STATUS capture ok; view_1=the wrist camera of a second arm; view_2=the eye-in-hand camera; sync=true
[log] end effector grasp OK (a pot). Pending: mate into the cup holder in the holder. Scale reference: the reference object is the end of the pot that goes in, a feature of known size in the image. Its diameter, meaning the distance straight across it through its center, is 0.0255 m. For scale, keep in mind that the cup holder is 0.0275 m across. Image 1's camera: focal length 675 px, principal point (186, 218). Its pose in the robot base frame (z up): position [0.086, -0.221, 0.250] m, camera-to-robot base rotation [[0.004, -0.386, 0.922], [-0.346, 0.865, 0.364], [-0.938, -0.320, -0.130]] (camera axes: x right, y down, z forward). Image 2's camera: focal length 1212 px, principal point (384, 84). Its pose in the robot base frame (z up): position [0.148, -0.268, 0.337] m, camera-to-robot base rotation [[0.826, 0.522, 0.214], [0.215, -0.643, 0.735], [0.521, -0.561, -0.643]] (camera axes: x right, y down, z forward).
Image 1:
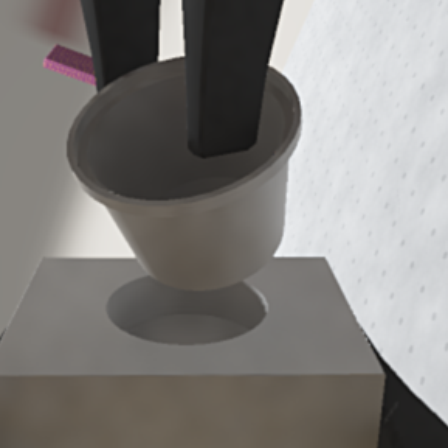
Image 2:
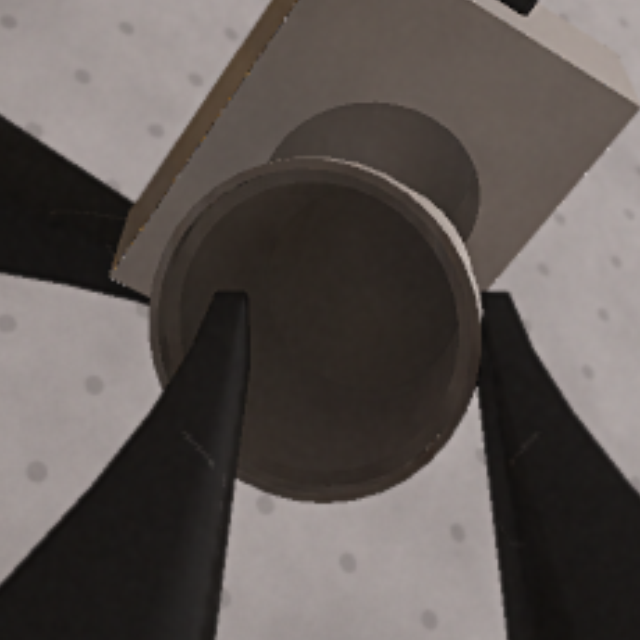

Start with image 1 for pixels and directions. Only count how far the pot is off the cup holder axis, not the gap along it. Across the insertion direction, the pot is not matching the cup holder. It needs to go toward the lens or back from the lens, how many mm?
Toward the lens, 1.7 mm.

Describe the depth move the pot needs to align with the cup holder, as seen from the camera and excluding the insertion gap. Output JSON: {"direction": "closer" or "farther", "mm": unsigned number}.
{"direction": "closer", "mm": 1.7}

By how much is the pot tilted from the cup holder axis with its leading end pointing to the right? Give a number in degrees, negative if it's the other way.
10

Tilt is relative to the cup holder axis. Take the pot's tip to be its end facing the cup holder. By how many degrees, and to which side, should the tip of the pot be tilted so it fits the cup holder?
10° to the left

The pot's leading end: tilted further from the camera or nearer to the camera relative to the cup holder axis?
Further

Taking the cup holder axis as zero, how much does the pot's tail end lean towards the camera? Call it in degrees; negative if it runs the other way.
26
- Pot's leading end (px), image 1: (208, 229)
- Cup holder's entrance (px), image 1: (186, 303)
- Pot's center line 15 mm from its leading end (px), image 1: (191, 162)
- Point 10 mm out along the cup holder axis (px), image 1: (186, 249)
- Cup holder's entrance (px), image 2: (370, 200)
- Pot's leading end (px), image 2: (365, 286)
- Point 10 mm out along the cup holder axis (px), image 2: (371, 244)
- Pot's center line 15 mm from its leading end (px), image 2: (331, 314)
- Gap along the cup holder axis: 12.9 mm
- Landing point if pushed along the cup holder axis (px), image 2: (365, 226)
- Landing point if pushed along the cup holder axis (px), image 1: (207, 299)

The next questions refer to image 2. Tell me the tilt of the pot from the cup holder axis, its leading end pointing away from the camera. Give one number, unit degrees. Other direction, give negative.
24

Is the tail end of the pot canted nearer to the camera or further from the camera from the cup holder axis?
Nearer
